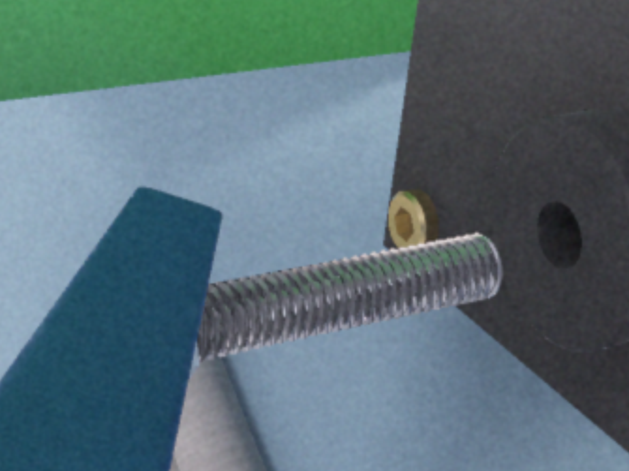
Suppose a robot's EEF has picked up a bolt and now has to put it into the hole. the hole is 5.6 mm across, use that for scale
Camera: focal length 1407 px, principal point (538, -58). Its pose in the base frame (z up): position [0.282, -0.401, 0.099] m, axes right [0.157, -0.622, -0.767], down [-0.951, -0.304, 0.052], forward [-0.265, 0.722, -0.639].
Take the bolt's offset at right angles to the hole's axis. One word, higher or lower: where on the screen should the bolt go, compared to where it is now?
higher
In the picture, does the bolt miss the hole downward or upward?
It misses downward in the picture.
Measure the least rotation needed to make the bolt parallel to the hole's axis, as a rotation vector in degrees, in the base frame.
[-1, -3, 0]
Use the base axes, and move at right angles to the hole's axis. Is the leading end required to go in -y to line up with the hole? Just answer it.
No
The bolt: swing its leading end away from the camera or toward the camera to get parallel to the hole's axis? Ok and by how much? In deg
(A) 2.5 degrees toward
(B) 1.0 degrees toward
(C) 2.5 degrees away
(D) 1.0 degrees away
A
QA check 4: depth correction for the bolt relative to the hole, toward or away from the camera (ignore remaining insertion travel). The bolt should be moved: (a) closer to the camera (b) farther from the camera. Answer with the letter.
b
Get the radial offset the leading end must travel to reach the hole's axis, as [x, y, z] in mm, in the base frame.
[0.4, 1.0, 0.0]
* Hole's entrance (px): (559, 235)
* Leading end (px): (483, 265)
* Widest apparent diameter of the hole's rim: 70 px
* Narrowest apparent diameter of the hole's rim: 43 px
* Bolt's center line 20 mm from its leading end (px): (254, 311)
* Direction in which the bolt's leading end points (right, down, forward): [0.75, 0.00, 0.66]
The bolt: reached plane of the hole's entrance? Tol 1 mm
No
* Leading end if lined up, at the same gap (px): (476, 255)
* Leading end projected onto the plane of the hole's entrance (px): (566, 245)
